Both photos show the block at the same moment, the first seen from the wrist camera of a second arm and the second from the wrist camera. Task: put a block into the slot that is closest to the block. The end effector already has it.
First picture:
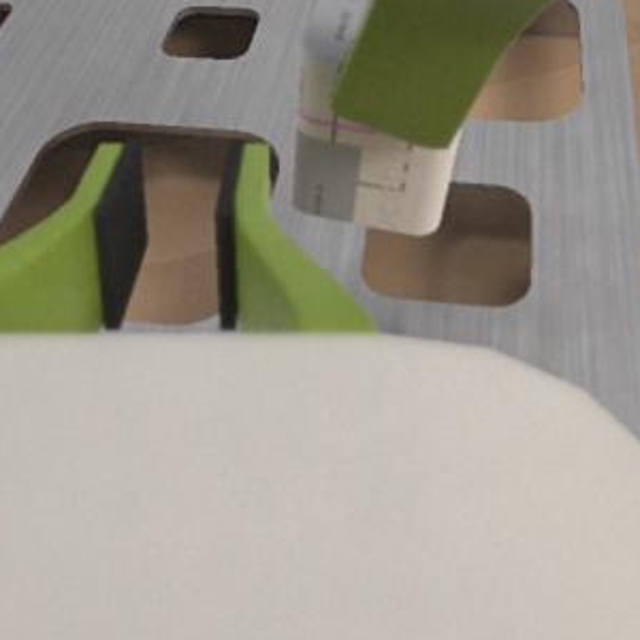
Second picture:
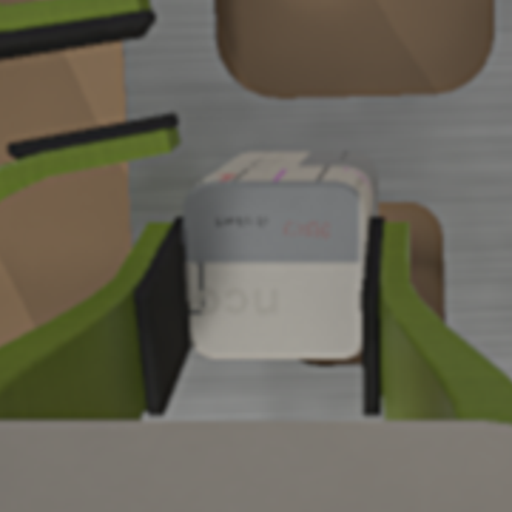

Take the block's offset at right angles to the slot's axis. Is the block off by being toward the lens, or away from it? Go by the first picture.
Toward the lens, 7 mm.
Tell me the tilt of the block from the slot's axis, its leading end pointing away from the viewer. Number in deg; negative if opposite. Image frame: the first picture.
+3
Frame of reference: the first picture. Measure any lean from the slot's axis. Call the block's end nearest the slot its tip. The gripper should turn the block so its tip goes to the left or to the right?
So the tip goes to the right.
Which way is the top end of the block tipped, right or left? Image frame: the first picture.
It's tipped right.
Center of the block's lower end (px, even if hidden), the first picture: [371, 172]
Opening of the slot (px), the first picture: [447, 238]
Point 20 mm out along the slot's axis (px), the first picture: [451, 154]
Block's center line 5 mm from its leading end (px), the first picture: [375, 150]
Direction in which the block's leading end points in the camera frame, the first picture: [-0.07, 0.72, 0.69]
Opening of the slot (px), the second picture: [363, 284]
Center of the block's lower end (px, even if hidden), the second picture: [304, 225]
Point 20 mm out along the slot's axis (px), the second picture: [359, 299]
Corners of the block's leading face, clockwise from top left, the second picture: [231, 155], [374, 155], [375, 294], [235, 293]
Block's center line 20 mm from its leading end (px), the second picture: [287, 253]
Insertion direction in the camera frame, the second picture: [-0.02, -0.04, 1.00]
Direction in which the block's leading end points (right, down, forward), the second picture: [0.01, -0.17, 0.99]
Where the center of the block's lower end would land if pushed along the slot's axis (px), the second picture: [315, 217]
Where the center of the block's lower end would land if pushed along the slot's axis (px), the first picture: [374, 267]
